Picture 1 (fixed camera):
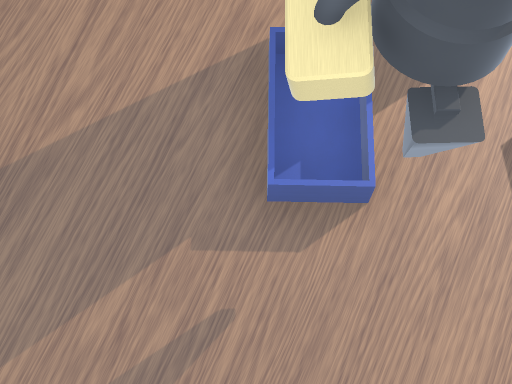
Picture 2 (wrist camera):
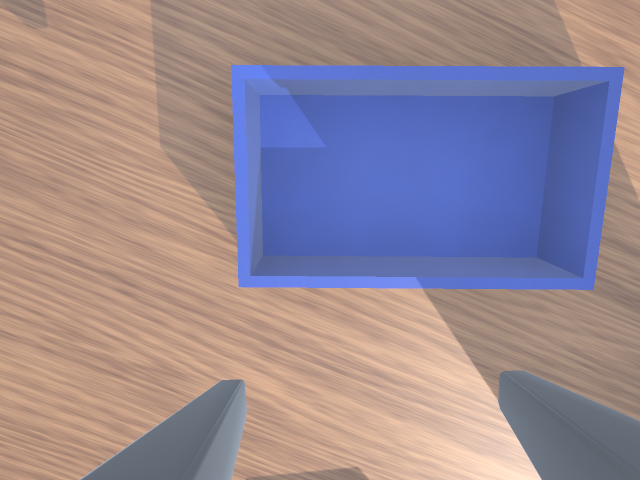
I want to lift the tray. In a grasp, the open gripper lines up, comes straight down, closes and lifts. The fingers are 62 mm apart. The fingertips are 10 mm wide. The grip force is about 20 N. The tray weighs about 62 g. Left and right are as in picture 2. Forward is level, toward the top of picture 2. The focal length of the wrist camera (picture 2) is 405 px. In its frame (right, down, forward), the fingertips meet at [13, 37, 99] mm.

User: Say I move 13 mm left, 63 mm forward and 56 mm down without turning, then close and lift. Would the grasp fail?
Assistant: No.

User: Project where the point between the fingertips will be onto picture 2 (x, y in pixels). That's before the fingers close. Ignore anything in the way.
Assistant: [319, 140]

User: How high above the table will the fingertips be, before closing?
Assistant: 17 mm
